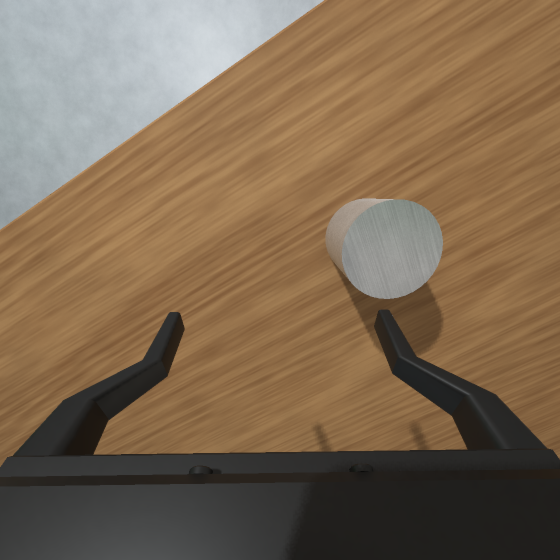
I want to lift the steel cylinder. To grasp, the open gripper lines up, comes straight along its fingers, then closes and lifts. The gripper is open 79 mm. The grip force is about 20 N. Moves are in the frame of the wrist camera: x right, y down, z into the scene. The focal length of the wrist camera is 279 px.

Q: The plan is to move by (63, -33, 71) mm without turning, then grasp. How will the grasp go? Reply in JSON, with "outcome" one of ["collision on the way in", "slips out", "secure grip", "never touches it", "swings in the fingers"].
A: {"outcome": "secure grip"}

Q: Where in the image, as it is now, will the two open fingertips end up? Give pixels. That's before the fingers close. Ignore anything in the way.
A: (314, 256) and (433, 254)

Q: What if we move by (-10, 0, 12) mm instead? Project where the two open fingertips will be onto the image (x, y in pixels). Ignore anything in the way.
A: (168, 317) and (343, 315)

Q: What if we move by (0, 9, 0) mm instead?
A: (182, 342) and (375, 340)
